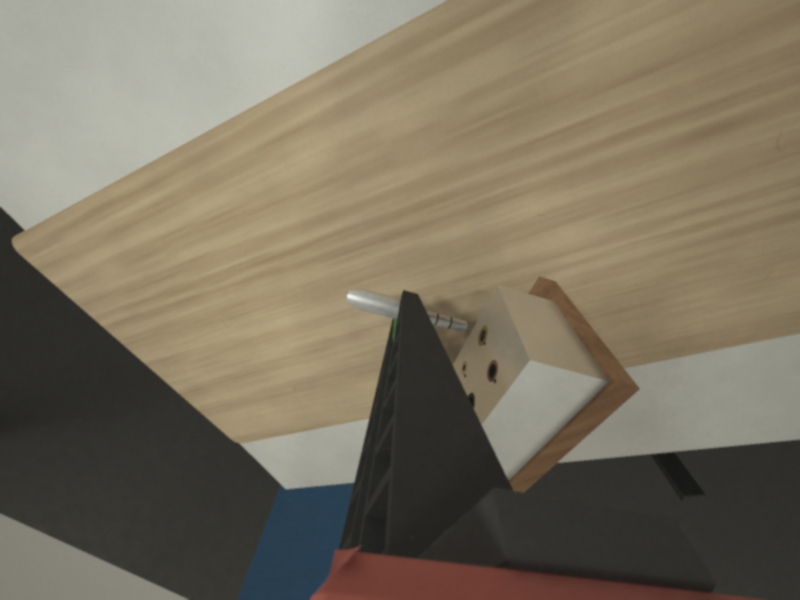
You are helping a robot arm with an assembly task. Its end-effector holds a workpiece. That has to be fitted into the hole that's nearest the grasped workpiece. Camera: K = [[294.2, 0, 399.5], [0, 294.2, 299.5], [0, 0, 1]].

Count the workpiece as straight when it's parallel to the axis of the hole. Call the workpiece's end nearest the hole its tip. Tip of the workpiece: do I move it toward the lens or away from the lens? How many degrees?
Toward the lens, 3°

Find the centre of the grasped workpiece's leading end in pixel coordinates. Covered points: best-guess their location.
(465, 327)

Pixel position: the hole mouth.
(482, 335)

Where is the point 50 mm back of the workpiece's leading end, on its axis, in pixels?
(374, 302)

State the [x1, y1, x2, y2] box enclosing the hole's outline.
[479, 329, 485, 341]

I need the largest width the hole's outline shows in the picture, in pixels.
13 px

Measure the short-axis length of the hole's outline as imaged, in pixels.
5 px

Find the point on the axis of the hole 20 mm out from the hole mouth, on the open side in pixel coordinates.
(447, 325)

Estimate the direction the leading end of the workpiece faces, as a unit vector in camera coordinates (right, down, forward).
[0.95, 0.26, 0.15]

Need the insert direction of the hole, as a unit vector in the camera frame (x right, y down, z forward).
[0.96, 0.27, 0.10]

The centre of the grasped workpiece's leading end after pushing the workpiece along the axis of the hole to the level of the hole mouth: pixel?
(482, 331)

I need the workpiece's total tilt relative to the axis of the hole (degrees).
3°
